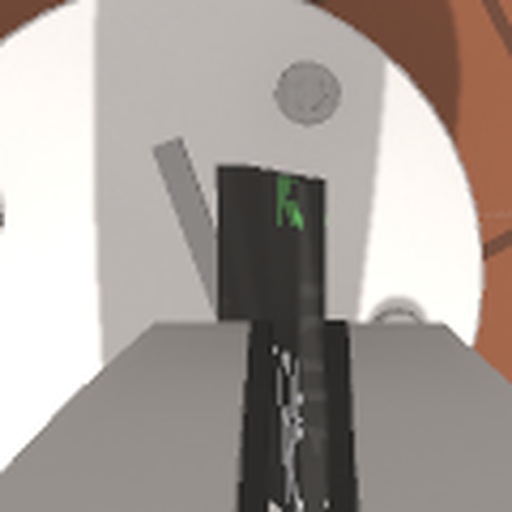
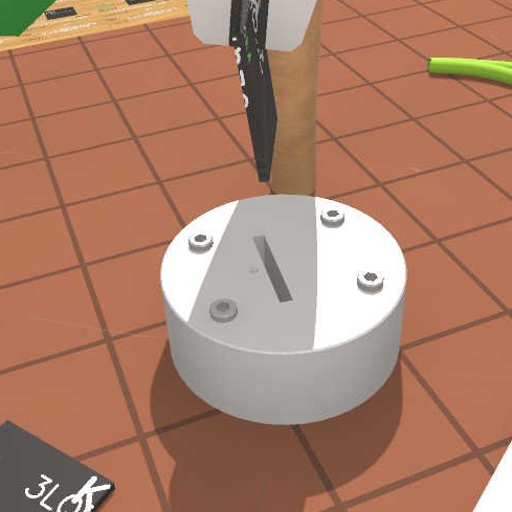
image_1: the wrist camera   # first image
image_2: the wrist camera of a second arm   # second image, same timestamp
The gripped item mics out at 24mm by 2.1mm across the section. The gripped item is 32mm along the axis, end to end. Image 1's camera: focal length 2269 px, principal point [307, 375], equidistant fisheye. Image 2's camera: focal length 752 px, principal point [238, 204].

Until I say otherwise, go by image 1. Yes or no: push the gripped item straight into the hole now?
No. Swing the gripped item's back end 6 degrees to the left and 2 degrees toward the bottom of the picture, pivoting on its leading end. Turn it 20 degrees anticlockwise, as seen from its back end. Then slide it straight in.
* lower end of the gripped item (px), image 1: [230, 310]
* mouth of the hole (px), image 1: [211, 262]
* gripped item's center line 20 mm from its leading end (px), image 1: [278, 336]
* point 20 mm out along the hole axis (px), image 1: [224, 290]
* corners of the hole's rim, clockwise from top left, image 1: [151, 147], [180, 136], [270, 376], [241, 387]
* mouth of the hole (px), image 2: [271, 266]
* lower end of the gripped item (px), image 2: [269, 149]
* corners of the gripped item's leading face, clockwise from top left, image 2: [268, 119], [277, 119], [269, 182], [259, 182]
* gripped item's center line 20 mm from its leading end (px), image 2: [254, 64]
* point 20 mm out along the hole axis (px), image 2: [269, 197]
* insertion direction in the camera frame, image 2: [0.05, 0.82, 0.58]
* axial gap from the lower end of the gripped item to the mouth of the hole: 33 mm
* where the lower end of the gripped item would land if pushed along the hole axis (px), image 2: [272, 266]
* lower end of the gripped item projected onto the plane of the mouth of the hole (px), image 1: [208, 262]

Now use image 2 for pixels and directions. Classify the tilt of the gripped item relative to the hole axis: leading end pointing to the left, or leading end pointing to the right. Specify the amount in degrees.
7 degrees right

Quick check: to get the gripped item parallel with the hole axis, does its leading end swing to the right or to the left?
left

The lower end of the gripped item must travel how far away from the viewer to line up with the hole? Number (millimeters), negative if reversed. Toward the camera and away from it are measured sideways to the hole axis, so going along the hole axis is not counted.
0
